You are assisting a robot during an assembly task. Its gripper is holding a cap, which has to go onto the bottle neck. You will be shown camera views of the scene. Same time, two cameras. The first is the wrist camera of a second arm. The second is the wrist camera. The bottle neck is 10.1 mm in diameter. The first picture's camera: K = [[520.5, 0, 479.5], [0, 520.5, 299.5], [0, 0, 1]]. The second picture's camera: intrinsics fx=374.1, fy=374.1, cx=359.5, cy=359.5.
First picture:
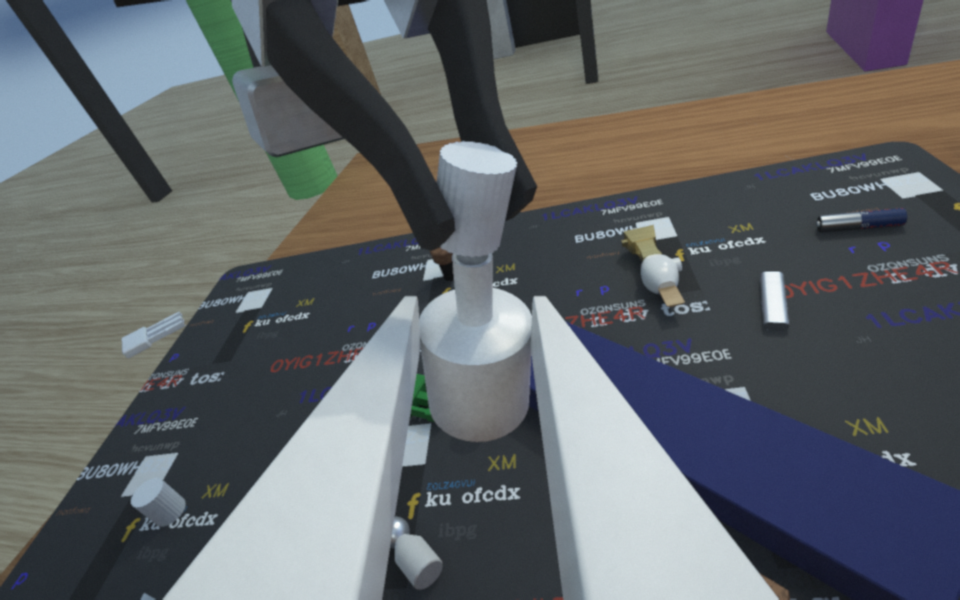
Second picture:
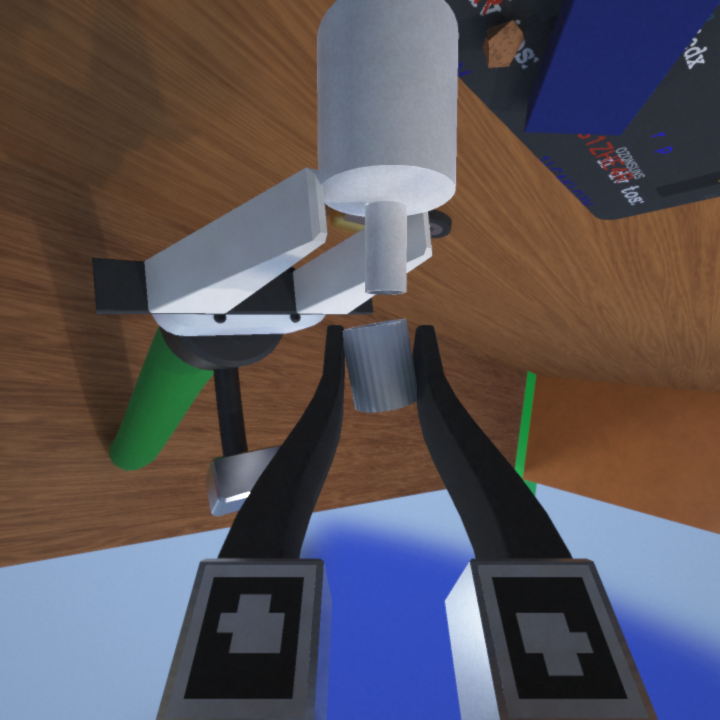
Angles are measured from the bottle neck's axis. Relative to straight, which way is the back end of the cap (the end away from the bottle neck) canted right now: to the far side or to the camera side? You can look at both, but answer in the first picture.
Far side

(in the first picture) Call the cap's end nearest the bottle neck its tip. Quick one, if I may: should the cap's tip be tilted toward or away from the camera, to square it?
Away

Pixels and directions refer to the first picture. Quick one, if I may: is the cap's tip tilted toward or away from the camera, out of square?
Toward

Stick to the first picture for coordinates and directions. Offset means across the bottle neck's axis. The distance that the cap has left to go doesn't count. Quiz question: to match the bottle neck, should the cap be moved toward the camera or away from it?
Away from it

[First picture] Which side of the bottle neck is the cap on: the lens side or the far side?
the lens side

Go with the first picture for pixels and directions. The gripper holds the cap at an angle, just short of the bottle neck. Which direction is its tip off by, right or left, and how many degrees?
Left, 11 degrees

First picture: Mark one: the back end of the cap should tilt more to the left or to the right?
left

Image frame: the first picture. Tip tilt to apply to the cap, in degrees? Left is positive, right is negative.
-11°

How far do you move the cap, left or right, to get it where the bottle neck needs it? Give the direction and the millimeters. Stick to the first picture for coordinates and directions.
1 mm right
